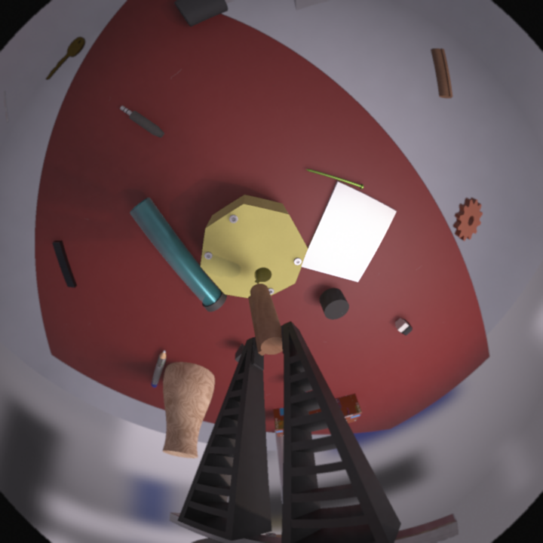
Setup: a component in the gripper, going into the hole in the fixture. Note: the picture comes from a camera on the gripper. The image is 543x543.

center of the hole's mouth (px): (262, 274)
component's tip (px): (259, 291)
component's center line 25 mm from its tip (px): (265, 314)
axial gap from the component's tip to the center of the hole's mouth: 18.2 mm
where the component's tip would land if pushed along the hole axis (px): (258, 277)
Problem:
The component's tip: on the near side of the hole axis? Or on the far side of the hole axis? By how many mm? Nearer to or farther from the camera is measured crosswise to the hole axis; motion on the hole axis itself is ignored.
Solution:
1.6 mm to the far side
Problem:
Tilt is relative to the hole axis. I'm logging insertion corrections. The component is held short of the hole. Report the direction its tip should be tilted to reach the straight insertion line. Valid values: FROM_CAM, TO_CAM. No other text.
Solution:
TO_CAM
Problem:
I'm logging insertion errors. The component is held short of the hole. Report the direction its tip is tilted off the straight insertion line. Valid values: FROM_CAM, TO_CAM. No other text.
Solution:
FROM_CAM
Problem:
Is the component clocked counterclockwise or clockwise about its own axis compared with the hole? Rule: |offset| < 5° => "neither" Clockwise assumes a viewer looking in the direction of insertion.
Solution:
clockwise
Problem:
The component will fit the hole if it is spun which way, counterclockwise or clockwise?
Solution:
counterclockwise
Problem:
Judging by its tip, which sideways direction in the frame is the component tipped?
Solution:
Left
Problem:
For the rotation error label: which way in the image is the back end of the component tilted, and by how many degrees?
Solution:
Right, 5.6°
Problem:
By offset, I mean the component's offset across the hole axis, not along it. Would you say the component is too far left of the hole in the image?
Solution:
Yes
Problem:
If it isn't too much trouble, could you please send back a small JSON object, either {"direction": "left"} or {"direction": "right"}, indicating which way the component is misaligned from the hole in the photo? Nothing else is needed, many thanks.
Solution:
{"direction": "left"}
